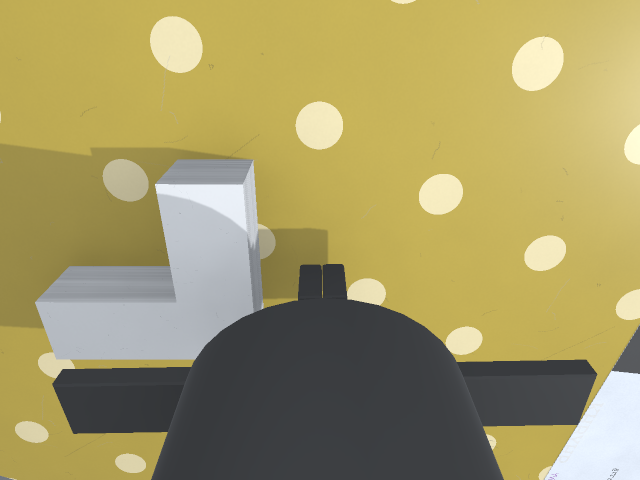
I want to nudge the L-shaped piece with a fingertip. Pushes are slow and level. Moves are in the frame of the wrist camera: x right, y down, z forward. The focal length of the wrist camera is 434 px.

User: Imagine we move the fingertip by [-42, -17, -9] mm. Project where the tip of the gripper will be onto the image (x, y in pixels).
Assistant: [196, 247]

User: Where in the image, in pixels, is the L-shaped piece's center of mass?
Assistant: [179, 283]

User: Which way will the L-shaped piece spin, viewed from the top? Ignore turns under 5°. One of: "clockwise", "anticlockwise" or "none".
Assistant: anticlockwise
